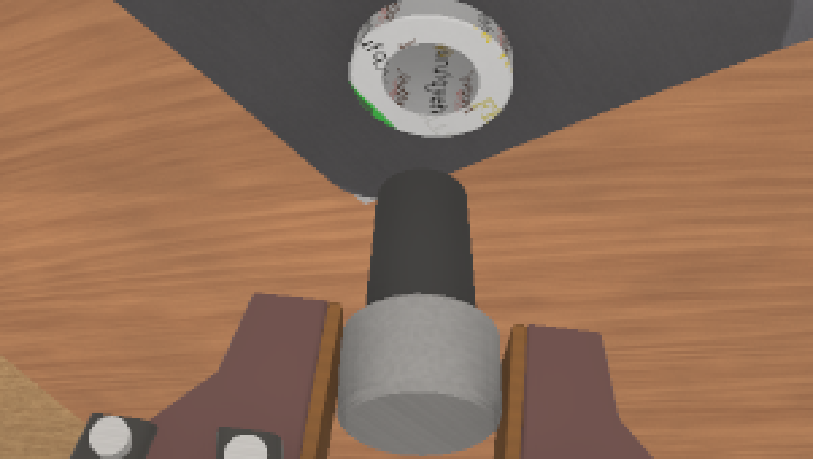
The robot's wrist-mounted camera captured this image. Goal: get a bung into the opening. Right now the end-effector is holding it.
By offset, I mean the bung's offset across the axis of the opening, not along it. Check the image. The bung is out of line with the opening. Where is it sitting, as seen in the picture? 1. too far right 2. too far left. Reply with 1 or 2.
1

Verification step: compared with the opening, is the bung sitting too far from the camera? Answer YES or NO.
YES

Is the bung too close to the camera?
No.

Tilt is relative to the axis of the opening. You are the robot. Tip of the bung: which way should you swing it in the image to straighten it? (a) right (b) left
a

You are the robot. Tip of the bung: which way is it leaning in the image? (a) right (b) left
b

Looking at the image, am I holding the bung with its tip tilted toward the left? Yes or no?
Yes
